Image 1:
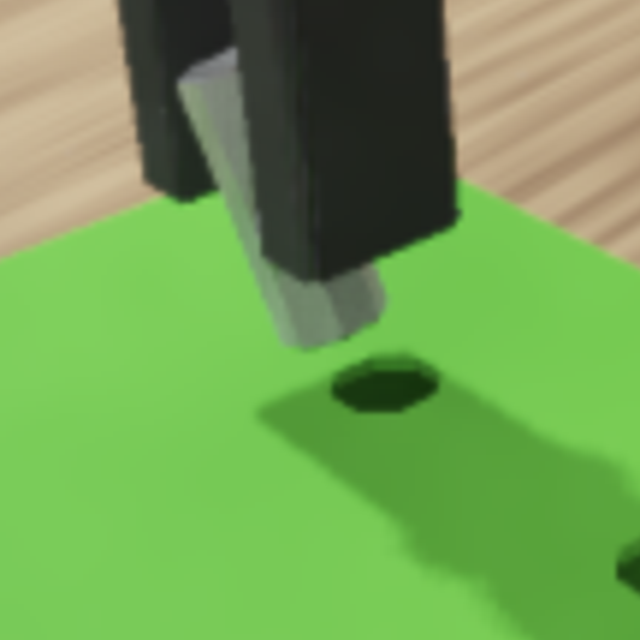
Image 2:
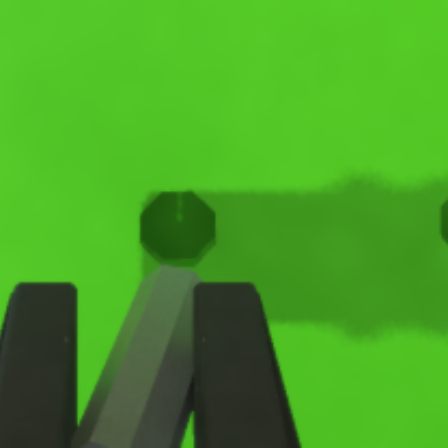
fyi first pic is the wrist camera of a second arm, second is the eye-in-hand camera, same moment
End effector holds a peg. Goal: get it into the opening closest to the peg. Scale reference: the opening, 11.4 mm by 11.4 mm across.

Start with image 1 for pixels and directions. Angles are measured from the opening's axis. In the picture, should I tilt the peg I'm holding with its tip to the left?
Yes
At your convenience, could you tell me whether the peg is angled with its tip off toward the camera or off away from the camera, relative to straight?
Toward
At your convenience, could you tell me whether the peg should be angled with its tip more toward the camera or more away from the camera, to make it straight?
Away
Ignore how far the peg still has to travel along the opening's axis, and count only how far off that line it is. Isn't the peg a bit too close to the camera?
Yes
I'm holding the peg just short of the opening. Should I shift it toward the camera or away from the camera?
I should shift it away from the camera.
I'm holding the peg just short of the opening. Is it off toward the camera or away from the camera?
It's off toward the camera.
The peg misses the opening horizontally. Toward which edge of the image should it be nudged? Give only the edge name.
right
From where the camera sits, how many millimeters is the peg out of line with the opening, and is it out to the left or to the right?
4.4 mm, to the left
